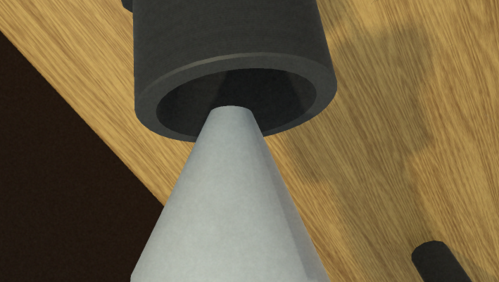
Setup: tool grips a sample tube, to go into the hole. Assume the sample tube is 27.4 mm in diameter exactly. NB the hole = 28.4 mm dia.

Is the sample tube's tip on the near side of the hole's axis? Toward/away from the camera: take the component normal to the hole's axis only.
Yes
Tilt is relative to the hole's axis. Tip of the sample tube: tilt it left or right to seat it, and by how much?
Left by 7°
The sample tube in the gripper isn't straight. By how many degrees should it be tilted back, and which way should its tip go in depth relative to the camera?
3°, tip away from the camera
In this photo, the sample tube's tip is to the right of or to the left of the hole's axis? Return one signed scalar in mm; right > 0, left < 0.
-1
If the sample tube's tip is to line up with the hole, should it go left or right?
Right
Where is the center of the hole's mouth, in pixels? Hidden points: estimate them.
(236, 109)
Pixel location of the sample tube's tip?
(230, 113)
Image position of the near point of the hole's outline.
(231, 69)
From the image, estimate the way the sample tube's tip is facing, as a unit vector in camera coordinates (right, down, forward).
[0.02, -0.94, 0.35]
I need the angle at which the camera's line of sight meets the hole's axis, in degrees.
66°
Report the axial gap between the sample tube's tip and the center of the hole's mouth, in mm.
3 mm
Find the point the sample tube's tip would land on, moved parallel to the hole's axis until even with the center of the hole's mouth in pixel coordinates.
(228, 96)
